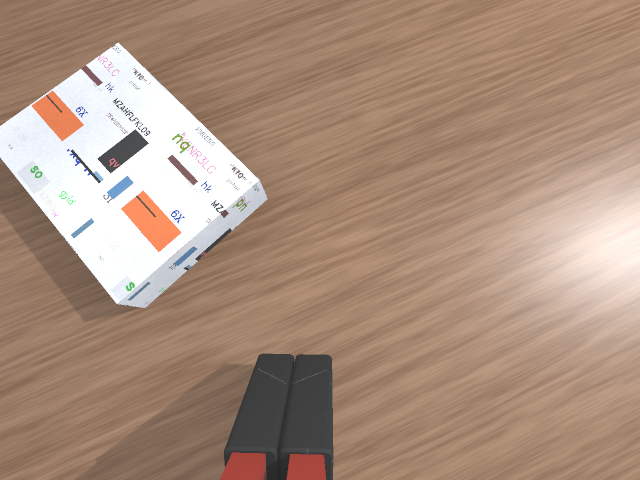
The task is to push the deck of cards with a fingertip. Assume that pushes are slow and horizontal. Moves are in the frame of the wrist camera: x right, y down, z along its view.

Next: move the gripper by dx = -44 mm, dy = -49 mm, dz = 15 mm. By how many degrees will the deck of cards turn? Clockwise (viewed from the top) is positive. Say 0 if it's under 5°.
0

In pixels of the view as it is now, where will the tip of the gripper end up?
(173, 225)

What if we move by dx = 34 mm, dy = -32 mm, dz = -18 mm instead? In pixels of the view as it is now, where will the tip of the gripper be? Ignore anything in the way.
(421, 286)

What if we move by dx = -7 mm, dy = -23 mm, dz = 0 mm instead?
(274, 308)
